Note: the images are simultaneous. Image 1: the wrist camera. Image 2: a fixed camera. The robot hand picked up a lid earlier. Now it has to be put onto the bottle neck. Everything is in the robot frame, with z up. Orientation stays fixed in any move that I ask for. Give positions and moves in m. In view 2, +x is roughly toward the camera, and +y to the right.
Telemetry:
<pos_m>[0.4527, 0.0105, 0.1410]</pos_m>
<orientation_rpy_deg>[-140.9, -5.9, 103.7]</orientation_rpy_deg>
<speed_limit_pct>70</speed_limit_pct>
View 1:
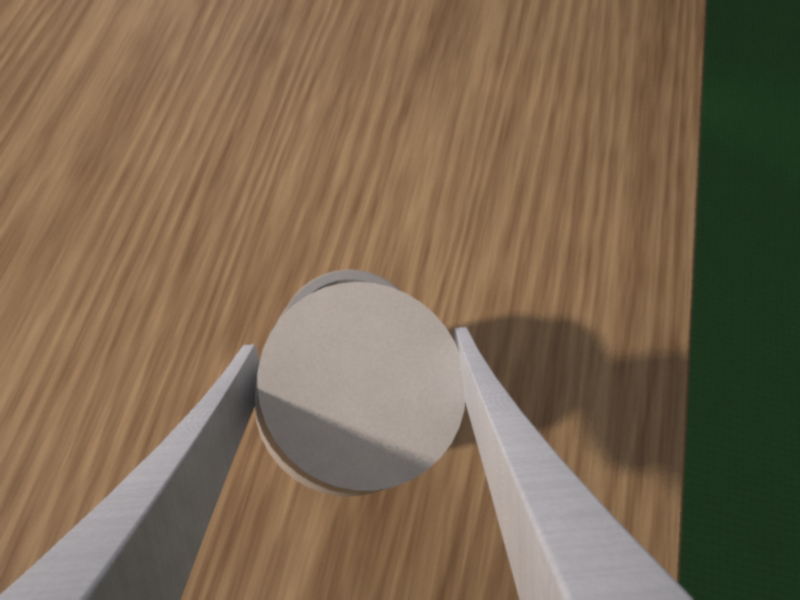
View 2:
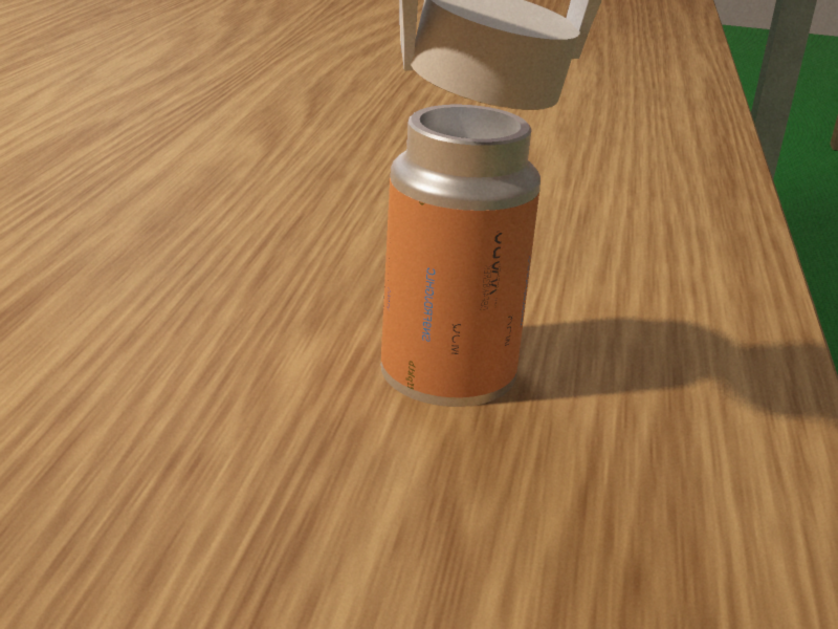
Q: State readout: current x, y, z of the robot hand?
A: [0.4527, 0.0105, 0.1410]

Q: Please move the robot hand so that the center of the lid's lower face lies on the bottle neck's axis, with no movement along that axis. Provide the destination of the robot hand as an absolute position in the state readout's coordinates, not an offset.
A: [0.4268, 0.0058, 0.1410]

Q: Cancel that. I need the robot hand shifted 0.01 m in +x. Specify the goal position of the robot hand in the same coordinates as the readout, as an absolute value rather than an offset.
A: [0.4627, 0.0105, 0.1410]
